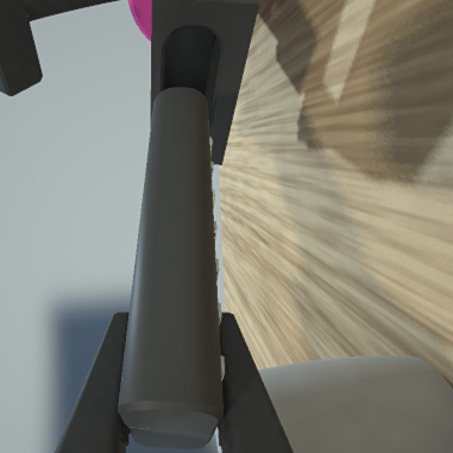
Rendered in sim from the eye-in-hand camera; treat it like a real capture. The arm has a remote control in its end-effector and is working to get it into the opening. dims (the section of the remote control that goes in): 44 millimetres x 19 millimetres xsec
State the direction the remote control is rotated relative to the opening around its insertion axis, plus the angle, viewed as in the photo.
counterclockwise, 4°

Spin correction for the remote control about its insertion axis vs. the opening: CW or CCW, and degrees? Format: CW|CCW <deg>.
CW 4

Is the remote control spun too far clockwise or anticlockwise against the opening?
anticlockwise

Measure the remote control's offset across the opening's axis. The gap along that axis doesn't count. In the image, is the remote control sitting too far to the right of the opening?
No

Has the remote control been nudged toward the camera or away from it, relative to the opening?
Away from it

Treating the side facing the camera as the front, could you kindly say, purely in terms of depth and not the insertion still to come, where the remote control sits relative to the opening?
Behind it

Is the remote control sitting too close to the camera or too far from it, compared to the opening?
Too far

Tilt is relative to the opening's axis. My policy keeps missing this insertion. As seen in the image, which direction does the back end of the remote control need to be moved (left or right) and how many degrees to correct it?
Right, 2 degrees

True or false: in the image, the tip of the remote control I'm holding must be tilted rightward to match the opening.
False

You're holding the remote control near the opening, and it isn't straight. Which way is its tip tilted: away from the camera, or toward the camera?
away

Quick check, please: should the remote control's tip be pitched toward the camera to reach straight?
Yes
